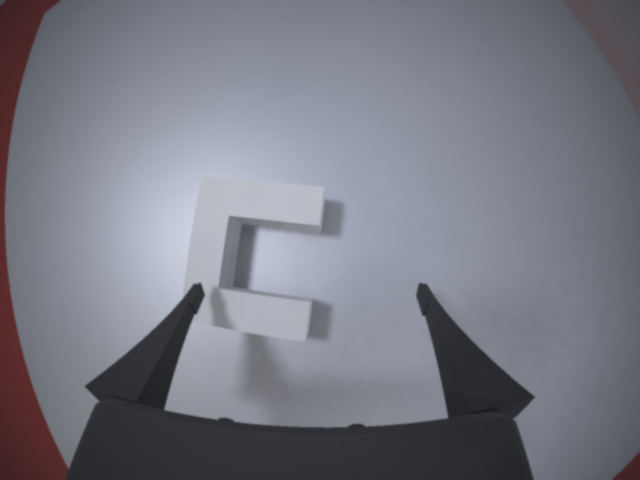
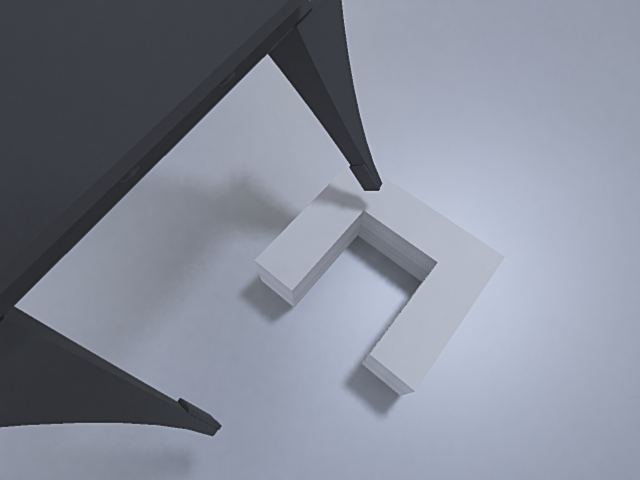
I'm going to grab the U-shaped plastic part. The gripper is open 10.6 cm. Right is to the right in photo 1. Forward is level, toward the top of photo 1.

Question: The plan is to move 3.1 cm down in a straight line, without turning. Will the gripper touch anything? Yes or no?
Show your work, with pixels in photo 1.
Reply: Path of the gripper's tip: [307, 290] to [311, 288]
Height above the table: 3.5 cm to 0.4 cm
After 0.7 cm, a finger hits the U-shaped plastic part at [208, 293].
Answer: Yes
